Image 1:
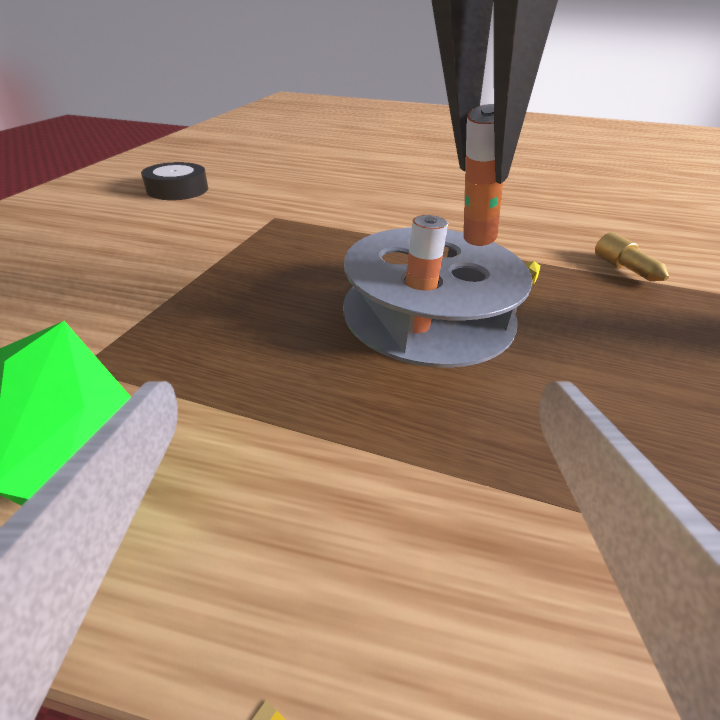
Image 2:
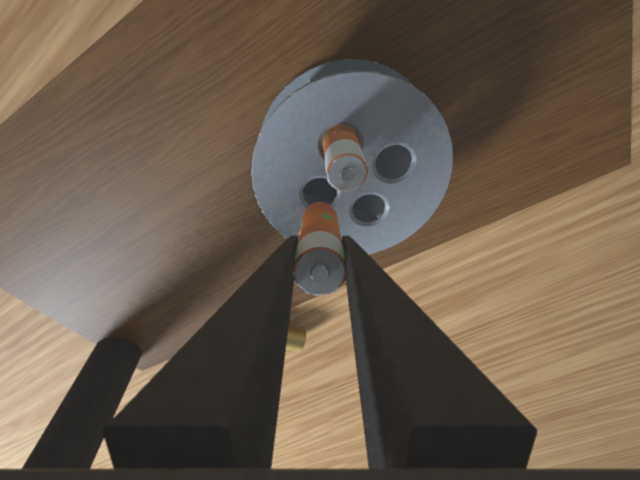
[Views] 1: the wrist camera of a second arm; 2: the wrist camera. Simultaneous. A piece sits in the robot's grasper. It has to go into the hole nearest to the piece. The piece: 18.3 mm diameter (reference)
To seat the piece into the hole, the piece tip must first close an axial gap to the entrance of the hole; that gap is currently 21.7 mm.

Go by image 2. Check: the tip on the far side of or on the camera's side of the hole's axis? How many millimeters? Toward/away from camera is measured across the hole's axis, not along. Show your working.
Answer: Image 2: tip at [319, 218], hole at [319, 194]
Image 1: tip at [480, 235], hole at [469, 271]
Let g be the gap along the axis, d the offset away from image 2's camera, and s the offset to the right in image 2
s ≈ -0.8 mm
In image 2 it looks 12.5 mm out along the axis: 0.49 g + 0.87 d = 12.5
In image 1 it looks 20.1 mm out along the axis: 0.9 g + 0.39 d + 0.21 s = 20.1
Solving: g = 21.6 mm, d = 2.2 mm
So: 2.2 mm to the far side

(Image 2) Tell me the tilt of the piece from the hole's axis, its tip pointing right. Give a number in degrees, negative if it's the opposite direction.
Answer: 1

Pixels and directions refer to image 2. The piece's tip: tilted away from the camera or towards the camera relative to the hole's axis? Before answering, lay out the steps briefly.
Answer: If it were straight, the piece would be seen about 34° from end-on
It's seen about 16° from end-on
Its tail end leans 34 - 16 = 18° towards the camera, so its tip points away from the camera
So: away

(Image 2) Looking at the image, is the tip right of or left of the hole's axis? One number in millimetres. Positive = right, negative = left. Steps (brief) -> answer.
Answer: Tip at [319, 218], hole at [319, 194]
Gap along the axis ≈ 21.7 mm
Pushed straight in, it lands at [318, 198]
Its miss has a component of 1.3 px left
Scale that way ≈ 1.74 px/mm
Offset = 1.3 / 1.74 = 0.7 mm
So: -0.7

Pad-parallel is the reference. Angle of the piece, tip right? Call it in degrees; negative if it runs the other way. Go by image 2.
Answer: 0
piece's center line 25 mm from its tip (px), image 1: [483, 195]
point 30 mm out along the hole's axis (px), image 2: [321, 224]
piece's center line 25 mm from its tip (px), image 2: [319, 234]
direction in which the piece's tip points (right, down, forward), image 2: [0.00, -0.34, 0.94]
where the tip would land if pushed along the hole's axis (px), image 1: [472, 270]
